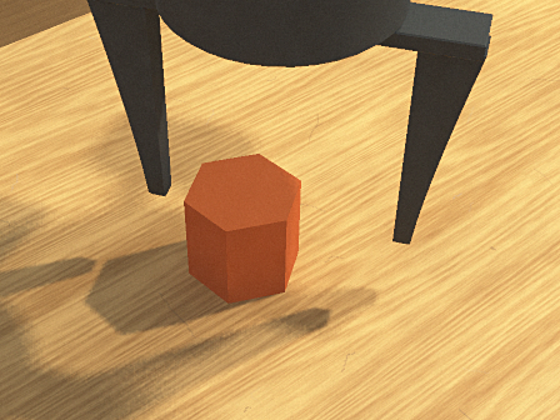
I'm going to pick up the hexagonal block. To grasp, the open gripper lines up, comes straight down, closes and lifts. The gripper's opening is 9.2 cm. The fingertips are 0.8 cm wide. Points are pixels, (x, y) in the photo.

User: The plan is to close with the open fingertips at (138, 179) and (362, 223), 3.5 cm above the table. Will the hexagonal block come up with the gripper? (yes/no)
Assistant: yes
